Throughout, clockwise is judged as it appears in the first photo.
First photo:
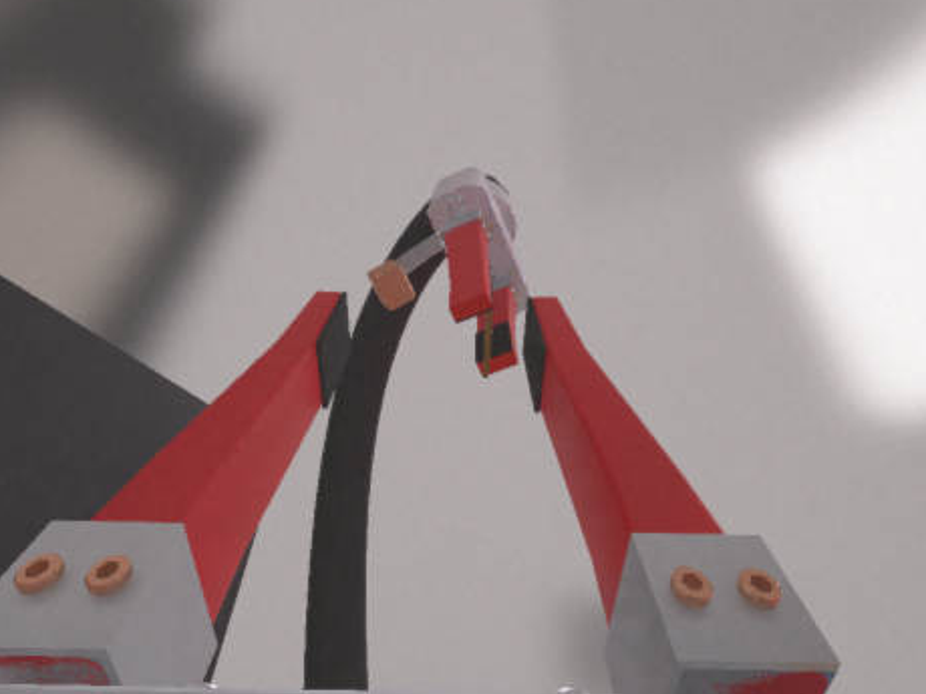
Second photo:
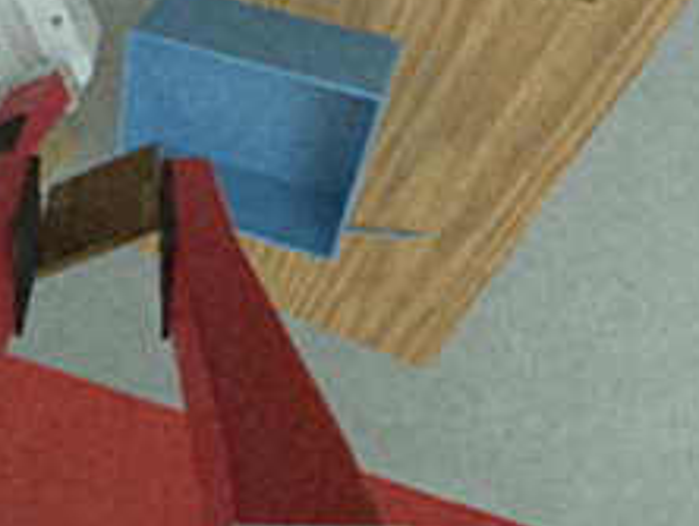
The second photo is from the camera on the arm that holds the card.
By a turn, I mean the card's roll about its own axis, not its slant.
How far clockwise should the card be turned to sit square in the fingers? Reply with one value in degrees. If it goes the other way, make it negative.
-26.5
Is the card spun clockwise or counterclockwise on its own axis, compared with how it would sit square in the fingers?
Clockwise
